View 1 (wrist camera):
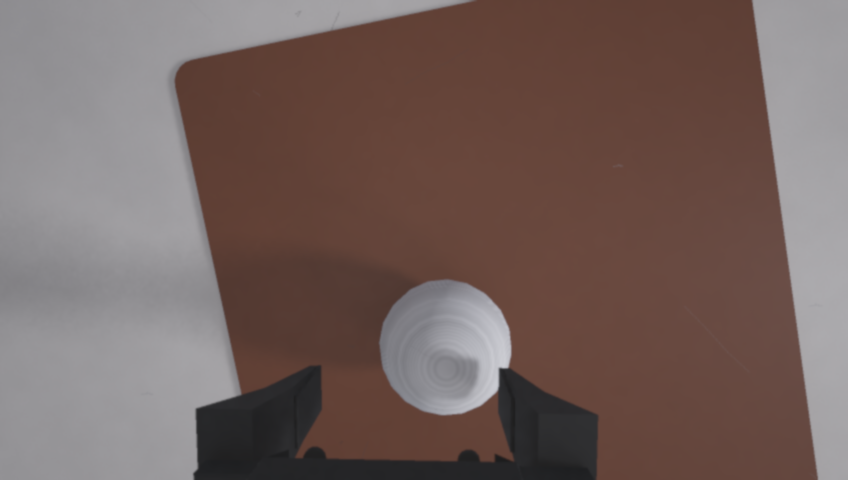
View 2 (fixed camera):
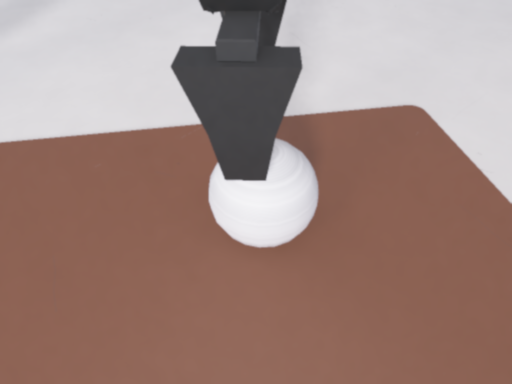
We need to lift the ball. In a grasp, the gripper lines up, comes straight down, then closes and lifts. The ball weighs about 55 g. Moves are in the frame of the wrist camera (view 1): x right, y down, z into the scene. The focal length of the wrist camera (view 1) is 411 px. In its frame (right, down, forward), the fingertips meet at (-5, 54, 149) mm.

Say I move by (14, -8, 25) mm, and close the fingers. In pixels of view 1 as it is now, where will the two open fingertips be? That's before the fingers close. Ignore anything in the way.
(368, 347) and (520, 349)

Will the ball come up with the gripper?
Yes
